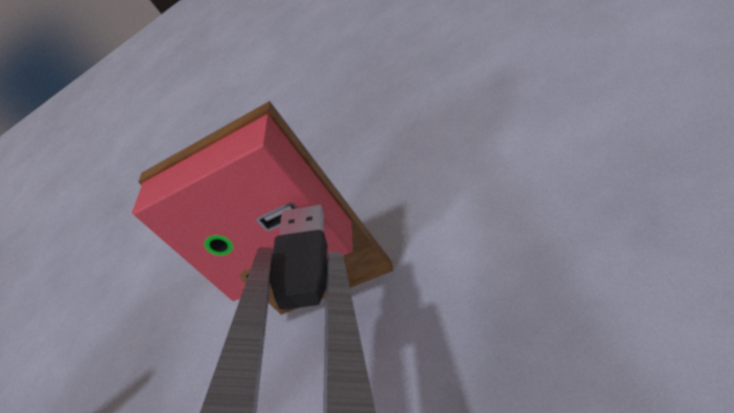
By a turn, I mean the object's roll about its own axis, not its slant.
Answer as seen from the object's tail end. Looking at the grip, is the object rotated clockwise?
No

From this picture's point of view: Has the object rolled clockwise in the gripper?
No
